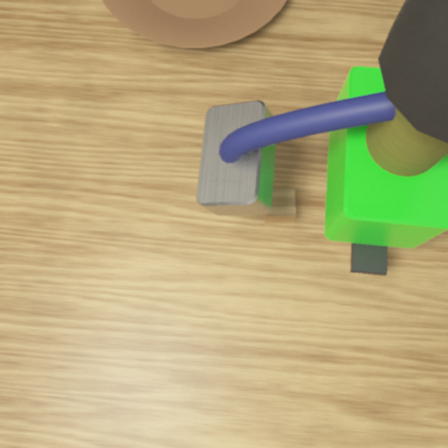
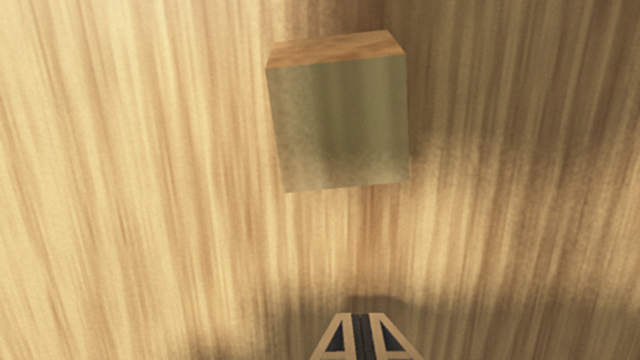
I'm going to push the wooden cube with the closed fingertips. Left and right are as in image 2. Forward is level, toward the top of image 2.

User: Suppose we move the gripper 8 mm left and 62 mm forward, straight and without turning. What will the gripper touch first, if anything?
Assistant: The wooden cube

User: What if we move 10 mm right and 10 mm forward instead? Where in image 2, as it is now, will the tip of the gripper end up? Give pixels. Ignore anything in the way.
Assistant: (405, 296)
